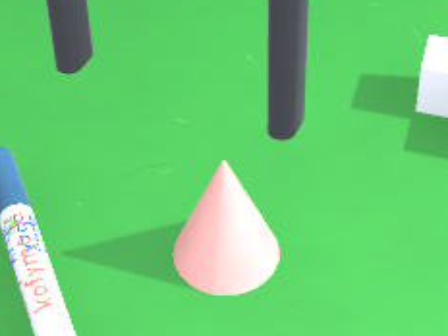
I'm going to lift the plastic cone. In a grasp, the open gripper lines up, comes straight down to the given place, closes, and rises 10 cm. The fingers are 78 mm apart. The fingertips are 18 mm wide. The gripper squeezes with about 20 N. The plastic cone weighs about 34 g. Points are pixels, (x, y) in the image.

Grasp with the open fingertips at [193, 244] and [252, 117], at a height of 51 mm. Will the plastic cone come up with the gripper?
Yes
